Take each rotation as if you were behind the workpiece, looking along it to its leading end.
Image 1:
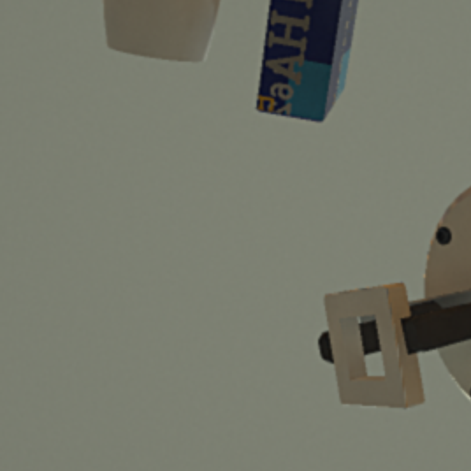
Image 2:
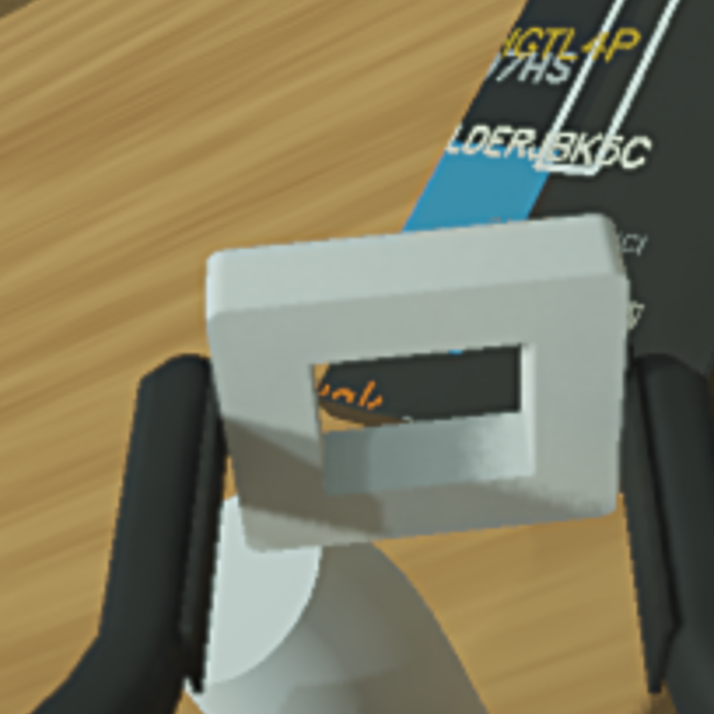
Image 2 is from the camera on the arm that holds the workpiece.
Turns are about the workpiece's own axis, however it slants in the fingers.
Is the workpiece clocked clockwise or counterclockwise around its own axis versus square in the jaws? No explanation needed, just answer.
Counterclockwise
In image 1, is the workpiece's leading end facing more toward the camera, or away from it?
Toward
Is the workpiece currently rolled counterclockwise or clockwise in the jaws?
Counterclockwise
